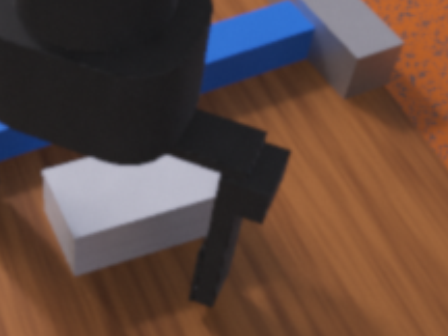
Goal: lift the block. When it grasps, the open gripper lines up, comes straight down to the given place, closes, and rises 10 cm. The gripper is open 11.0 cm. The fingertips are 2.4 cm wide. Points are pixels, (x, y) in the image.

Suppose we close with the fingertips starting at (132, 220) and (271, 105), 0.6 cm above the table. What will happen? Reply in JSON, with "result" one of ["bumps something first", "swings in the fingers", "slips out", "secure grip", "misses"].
{"result": "bumps something first"}
